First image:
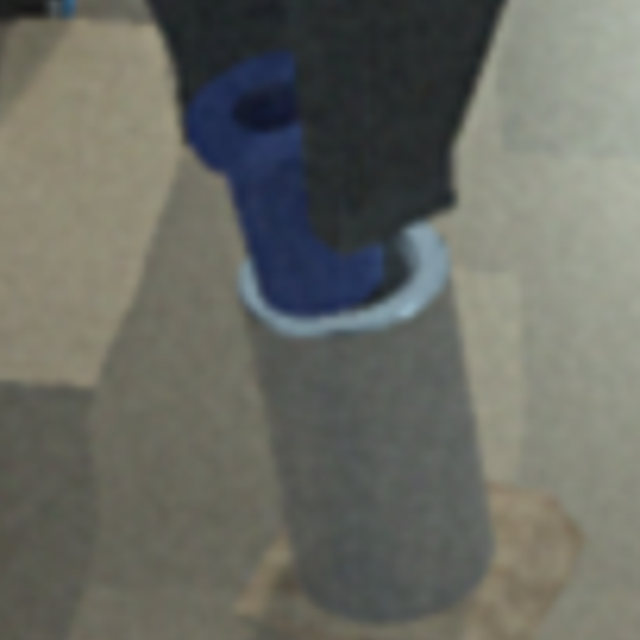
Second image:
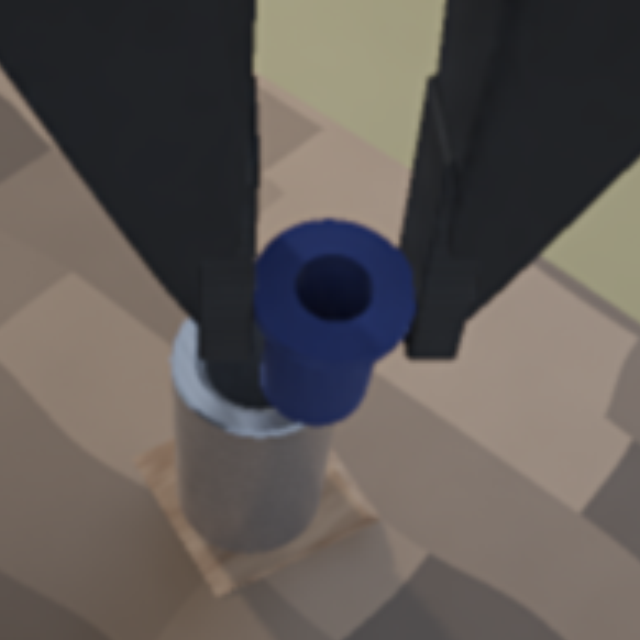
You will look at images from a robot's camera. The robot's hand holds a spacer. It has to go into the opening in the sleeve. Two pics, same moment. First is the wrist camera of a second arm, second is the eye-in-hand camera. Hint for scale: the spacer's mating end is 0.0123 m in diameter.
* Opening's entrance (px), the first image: (342, 266)
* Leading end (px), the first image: (320, 275)
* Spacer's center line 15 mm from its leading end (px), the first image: (285, 147)
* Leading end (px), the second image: (314, 377)
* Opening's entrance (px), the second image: (258, 357)
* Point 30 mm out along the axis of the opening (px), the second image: (269, 193)
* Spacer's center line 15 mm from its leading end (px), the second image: (329, 311)
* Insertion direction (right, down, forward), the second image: [0.00, 0.57, 0.82]
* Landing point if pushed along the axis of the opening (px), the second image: (310, 400)
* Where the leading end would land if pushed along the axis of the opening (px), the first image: (328, 320)

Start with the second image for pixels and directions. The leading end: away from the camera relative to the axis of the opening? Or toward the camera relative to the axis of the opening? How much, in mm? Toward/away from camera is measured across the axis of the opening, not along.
Toward, 5 mm

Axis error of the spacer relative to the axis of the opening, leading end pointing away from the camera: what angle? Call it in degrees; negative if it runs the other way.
5

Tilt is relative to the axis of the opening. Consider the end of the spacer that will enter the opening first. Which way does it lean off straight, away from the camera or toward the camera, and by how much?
Away from the camera, 5°

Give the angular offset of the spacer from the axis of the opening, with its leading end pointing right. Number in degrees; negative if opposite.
-2
